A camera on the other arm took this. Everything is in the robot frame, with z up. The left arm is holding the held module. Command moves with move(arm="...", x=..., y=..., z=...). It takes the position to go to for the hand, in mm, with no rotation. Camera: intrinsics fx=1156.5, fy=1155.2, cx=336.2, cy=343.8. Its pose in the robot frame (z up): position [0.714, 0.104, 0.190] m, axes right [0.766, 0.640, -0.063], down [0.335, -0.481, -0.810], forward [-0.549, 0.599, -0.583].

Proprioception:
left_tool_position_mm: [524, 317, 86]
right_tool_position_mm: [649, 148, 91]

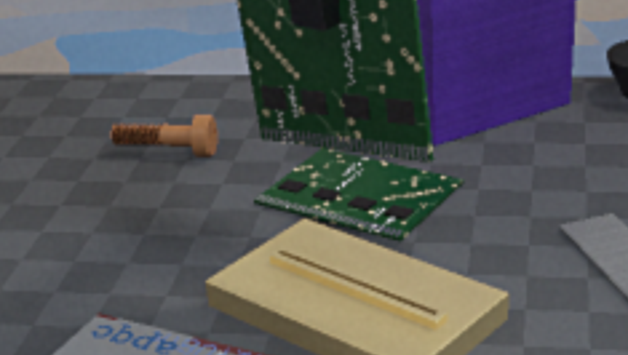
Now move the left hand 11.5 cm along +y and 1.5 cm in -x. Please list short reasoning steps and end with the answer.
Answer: Now at [524, 317, 86]
Move by [-15, 115, 0]
x: 524 - 15 = 509
y: 317 + 115 = 432
z: 86 + 0 = 86
=> move(arm="left", x=509, y=432, z=86)
